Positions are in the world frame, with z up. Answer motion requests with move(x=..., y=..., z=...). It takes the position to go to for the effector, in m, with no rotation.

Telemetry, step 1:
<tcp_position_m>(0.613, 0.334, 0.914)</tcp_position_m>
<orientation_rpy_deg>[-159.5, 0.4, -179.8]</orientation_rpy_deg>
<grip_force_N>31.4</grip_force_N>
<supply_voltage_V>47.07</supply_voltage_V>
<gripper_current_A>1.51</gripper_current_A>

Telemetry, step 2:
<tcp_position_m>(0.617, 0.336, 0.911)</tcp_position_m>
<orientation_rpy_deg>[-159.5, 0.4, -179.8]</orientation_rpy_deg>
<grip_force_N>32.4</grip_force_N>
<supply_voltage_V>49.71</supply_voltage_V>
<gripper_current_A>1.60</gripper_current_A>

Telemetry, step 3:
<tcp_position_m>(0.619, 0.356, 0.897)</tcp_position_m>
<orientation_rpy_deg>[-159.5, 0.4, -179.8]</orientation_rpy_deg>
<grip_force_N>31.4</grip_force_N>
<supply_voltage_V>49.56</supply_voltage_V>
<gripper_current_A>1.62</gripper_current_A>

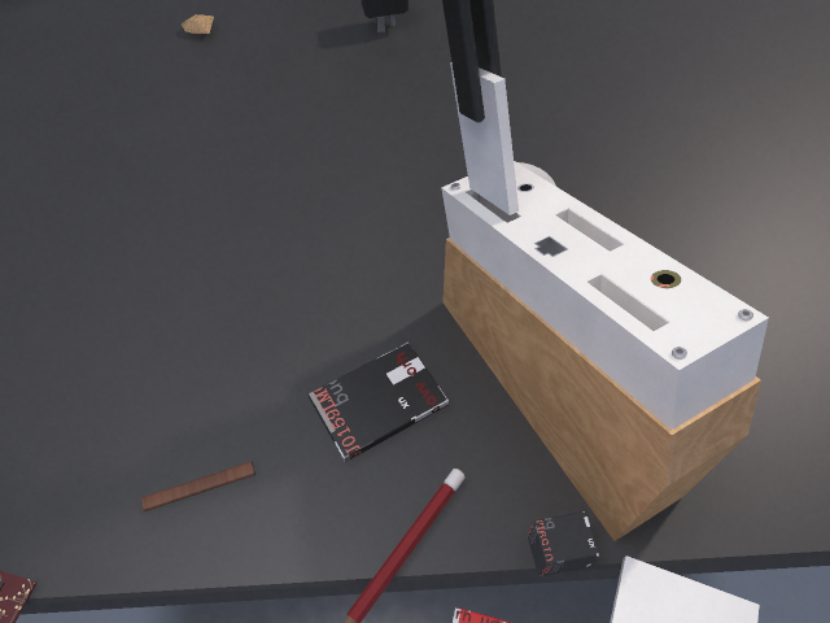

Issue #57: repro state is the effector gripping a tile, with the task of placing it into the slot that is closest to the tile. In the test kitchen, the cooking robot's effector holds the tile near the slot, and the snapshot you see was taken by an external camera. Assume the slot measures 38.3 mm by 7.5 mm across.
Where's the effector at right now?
(0.619, 0.356, 0.897)
